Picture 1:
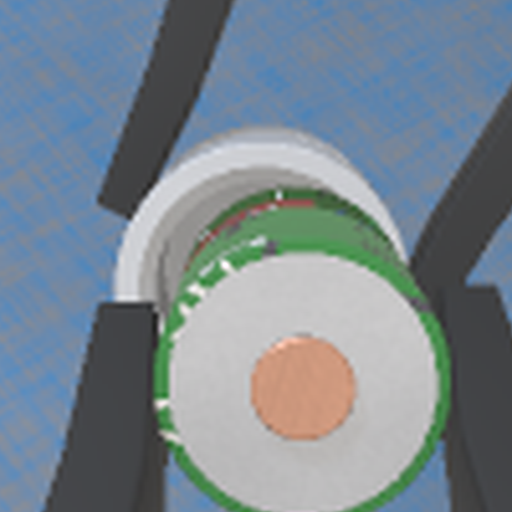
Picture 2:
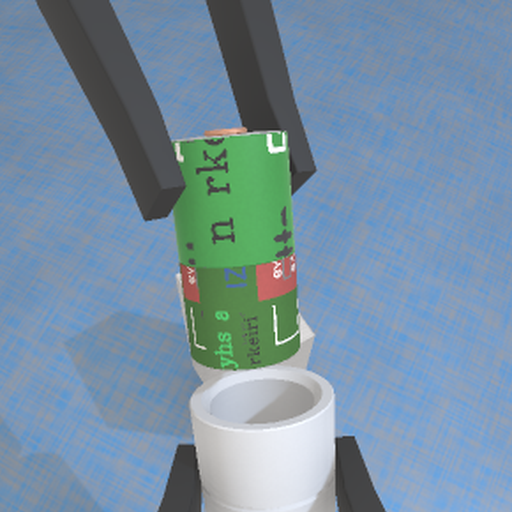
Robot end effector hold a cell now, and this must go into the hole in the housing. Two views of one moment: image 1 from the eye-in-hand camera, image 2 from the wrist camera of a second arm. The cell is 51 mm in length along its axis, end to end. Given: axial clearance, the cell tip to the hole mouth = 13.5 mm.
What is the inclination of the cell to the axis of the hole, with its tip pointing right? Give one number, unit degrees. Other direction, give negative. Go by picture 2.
0
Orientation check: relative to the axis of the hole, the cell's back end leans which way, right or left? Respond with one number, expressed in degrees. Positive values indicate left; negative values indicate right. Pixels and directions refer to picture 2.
0
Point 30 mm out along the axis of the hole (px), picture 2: [251, 278]
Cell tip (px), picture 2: [245, 348]
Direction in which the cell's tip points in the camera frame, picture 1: [0.00, -0.14, 0.99]
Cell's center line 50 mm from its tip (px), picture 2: [225, 134]
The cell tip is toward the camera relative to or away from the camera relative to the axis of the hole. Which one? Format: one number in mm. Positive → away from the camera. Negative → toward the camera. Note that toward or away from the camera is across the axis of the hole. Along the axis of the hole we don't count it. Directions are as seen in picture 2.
-2.5
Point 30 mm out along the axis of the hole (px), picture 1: [261, 331]
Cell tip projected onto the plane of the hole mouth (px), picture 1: [292, 281]
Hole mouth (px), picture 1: [262, 290]
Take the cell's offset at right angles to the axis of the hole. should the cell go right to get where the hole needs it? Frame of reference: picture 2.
yes
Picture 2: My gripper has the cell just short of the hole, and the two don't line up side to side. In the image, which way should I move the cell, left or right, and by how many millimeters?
Right, 2.9 mm
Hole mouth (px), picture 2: [261, 394]
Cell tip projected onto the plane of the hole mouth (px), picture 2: [250, 399]
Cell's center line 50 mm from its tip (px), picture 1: [302, 387]
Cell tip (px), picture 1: [293, 298]
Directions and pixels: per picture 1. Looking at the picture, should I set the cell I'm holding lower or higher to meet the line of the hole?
lower
